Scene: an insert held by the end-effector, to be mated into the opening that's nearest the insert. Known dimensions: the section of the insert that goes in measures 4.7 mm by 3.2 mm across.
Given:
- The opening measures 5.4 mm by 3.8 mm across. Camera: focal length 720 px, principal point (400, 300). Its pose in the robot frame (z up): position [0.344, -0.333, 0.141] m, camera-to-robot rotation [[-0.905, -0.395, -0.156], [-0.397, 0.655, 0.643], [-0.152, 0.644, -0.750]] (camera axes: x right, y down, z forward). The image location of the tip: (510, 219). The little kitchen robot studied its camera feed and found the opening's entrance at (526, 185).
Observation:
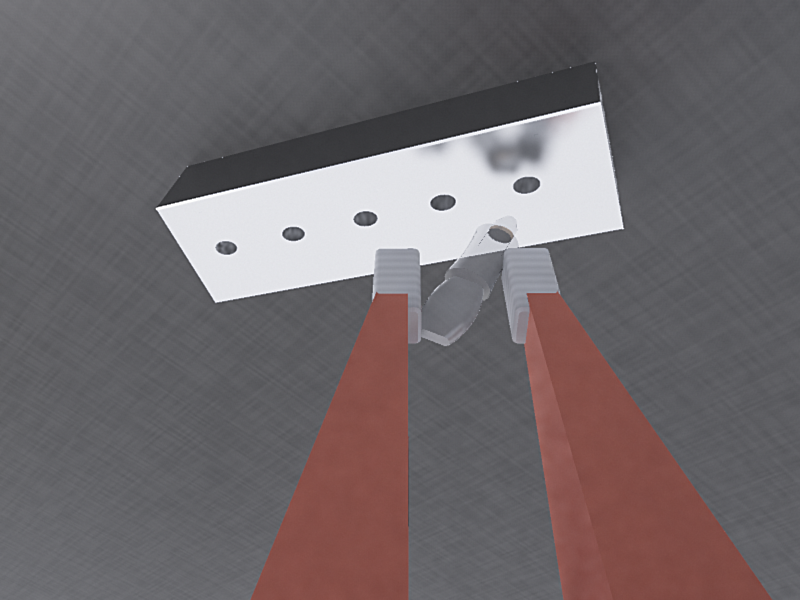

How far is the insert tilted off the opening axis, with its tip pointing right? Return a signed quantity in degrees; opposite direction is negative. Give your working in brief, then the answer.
Tip at (510, 219)
30 mm back along its center line: (438, 327)
If it were straight, that would be at (503, 327)
The difference has a component of 66.2 px left
At about 6.33 px/mm, that's 66.2 / 6.33 = 10.5 mm
Its tail end leans asin(10.5 / 30) = 20° that way, so its tip points right
Answer: +20
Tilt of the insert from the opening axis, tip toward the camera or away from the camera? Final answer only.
Toward
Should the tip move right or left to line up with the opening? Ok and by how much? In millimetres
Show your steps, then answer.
Tip at (510, 219), opening at (526, 185)
Gap along the axis ≈ 8.7 mm
Pushed straight in, it lands at (512, 194)
Its miss has a component of 13.7 px left
Scale that way ≈ 5.22 px/mm
Offset = 13.7 / 5.22 = 2.6 mm
Answer: 2.6 mm right
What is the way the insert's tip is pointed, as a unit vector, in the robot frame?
[-0.27, -0.24, -0.93]
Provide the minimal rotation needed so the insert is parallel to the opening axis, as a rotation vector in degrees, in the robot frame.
[14, -16, 0]
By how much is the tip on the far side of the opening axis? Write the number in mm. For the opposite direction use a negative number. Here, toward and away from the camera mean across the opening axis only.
+2.1
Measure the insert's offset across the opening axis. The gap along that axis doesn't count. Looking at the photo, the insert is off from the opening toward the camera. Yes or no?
No
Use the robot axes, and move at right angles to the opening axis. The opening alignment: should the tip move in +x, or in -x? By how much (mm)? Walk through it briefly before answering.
Move right ≈ 2.6 mm, along [-0.89, -0.46, 0.00]
Move away from the camera ≈ -2.1 mm, along [-0.46, 0.89, 0.00]
x: 2.6 × -0.89 + -2.1 × -0.46 = -1.3 mm
Answer: 1.3 mm -x
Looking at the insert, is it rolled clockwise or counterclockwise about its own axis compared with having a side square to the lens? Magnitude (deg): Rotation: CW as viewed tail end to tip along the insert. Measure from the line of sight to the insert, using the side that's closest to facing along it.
22° counterclockwise
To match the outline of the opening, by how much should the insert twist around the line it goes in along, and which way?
Anticlockwise, 18°.
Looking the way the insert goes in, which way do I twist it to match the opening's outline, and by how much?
Counterclockwise, 18°
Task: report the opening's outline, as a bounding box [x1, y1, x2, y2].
[512, 176, 540, 194]
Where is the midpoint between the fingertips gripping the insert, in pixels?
(461, 264)
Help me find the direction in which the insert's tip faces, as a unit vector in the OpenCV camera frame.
[0.48, -0.65, 0.59]
